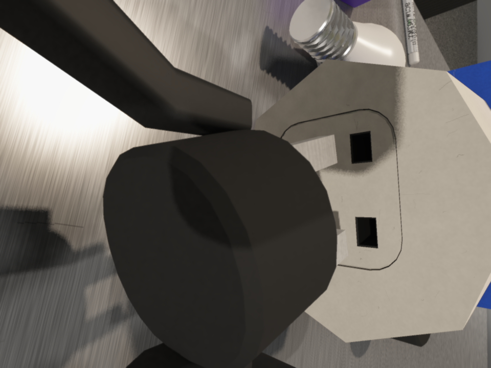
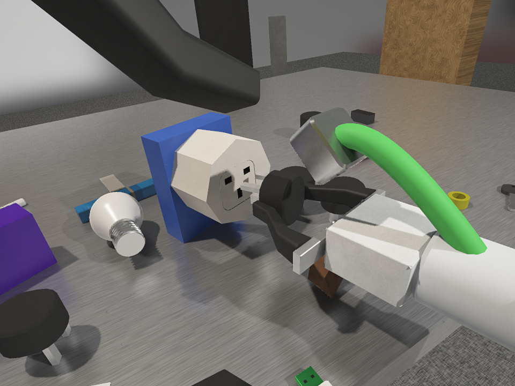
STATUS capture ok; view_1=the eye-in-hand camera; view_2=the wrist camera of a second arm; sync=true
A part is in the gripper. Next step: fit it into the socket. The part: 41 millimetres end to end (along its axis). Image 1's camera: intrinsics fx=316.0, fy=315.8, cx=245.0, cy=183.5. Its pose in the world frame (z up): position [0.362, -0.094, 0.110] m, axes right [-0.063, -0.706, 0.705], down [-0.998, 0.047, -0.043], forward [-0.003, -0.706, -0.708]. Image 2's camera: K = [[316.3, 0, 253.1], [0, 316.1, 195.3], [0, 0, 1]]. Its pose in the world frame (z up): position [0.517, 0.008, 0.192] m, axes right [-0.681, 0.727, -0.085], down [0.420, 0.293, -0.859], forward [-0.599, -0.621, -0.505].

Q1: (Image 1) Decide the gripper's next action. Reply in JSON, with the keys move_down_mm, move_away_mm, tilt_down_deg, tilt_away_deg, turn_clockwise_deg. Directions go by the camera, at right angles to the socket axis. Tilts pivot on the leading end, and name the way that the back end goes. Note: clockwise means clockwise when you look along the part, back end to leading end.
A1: {"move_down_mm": 0.0, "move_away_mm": -0.9, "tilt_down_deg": -10, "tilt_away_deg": 0, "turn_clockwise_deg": -2}
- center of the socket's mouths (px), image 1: (330, 191)
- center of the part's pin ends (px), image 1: (299, 195)
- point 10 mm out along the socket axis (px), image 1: (310, 193)
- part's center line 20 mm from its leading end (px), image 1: (246, 220)
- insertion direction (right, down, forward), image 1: [0.71, -0.05, 0.71]
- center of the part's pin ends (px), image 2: (250, 190)
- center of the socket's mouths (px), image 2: (239, 185)
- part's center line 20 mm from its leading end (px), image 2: (271, 195)
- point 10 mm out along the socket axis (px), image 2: (247, 188)
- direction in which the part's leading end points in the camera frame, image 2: [-0.84, -0.20, 0.51]
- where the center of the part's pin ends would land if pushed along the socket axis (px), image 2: (239, 186)
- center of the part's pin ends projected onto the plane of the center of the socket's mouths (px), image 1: (327, 191)

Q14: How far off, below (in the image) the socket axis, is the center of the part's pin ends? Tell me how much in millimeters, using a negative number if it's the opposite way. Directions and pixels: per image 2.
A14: 1

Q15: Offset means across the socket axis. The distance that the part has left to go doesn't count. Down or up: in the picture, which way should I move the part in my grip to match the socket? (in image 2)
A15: up

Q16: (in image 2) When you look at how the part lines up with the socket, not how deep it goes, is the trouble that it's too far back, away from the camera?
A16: Yes

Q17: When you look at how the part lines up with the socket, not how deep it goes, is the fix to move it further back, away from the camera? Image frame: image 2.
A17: No
